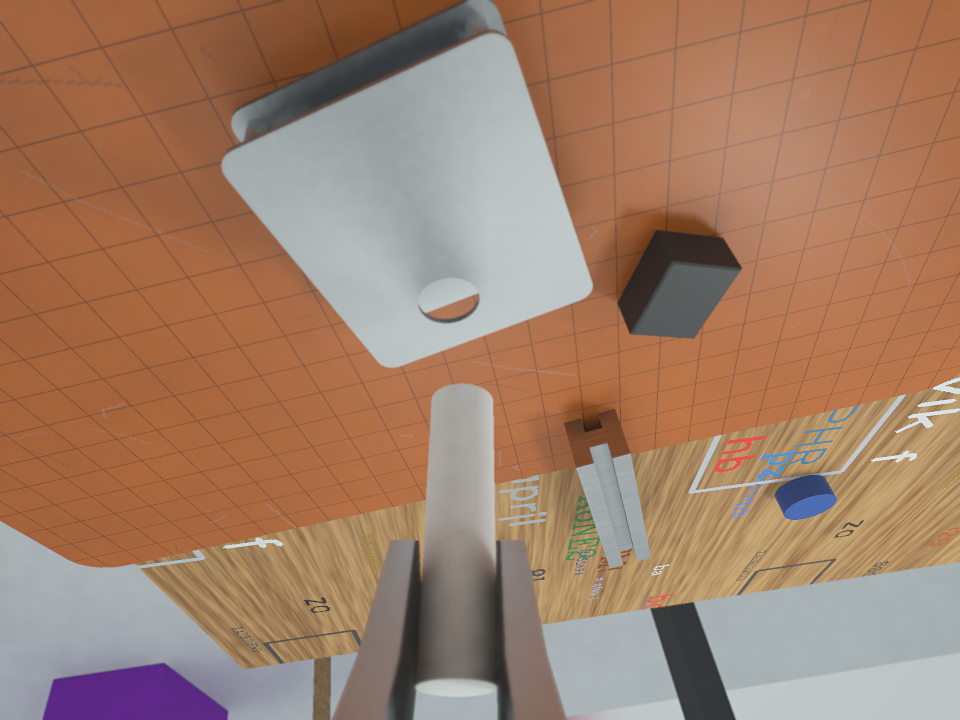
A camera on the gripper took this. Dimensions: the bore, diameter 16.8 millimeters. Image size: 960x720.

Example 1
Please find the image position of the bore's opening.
(449,301)

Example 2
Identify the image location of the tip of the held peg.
(462,401)

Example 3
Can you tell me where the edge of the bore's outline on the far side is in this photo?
(452,322)

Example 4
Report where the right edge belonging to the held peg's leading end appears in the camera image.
(492,400)

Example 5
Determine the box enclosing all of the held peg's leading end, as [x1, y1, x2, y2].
[431, 383, 492, 418]

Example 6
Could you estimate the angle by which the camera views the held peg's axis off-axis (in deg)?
56

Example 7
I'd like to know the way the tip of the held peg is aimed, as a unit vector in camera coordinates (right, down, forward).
[0.00, -0.79, 0.62]

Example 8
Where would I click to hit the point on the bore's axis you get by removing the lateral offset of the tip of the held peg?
(459,368)

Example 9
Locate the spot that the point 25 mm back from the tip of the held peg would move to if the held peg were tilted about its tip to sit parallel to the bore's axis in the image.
(475,485)

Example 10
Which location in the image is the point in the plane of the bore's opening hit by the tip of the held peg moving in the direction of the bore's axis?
(452,335)

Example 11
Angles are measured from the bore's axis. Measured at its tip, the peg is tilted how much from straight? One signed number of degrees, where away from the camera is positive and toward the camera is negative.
-2°

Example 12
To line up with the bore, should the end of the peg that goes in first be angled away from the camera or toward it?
away

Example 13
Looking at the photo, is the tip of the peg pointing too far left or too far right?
It's pointing too far right.

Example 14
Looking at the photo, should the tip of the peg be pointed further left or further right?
It should be pointed further left.

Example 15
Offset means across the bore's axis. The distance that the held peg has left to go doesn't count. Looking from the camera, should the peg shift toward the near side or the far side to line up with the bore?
Near side

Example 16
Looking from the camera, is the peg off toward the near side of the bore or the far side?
Far side
